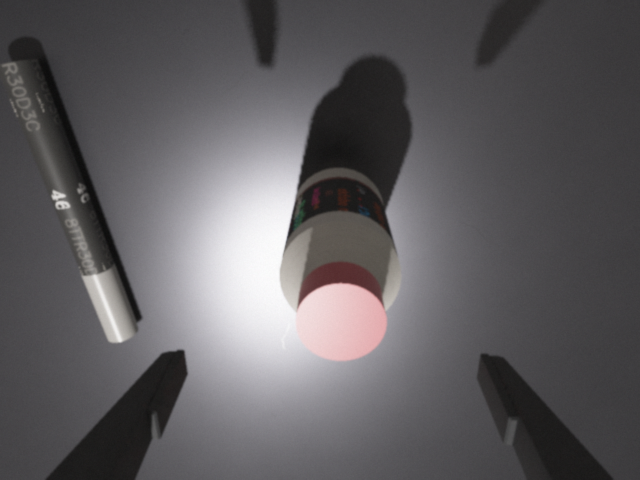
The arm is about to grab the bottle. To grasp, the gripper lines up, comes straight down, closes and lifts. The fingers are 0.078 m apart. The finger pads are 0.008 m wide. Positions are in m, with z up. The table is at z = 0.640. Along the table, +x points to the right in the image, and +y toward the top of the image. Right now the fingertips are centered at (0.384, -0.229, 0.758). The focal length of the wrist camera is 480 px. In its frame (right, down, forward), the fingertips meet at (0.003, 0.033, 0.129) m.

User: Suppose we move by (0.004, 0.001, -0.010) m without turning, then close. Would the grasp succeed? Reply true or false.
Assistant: false
